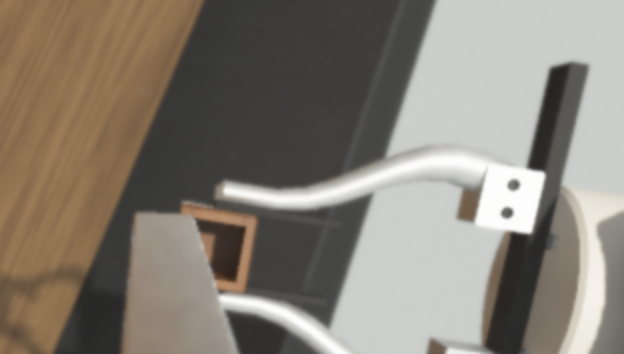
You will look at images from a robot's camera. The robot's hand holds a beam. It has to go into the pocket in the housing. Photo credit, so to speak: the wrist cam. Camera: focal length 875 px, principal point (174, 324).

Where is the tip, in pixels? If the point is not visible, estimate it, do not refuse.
(163, 243)
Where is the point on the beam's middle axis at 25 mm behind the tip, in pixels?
(165, 263)
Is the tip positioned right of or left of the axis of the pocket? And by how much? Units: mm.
13.2 mm left
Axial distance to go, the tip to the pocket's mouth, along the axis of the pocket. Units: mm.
Unclear when looking along the axis: about 8 to 33 mm. A look from the side would help.
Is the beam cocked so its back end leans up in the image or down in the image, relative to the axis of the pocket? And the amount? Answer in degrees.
6° down
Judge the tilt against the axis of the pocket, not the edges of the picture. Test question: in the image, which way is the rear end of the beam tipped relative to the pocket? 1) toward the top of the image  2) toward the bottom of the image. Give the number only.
2
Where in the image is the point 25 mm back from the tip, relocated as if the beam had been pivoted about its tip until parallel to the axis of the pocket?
(160, 253)
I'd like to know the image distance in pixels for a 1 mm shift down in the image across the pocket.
3.6
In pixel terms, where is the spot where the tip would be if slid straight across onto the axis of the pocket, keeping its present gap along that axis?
(215, 257)
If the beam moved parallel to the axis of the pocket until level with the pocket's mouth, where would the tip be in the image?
(164, 237)
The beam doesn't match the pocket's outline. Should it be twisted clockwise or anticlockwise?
clockwise
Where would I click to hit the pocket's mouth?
(213, 250)
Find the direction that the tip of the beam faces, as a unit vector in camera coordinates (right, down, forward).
[-0.03, -0.27, 0.96]
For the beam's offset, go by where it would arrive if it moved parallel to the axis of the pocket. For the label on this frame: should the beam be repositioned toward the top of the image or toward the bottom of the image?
Bottom
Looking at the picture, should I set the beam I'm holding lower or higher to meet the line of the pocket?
lower
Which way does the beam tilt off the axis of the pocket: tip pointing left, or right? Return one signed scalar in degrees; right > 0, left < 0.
-2
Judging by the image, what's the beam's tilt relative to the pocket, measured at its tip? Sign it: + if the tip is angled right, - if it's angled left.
-2°
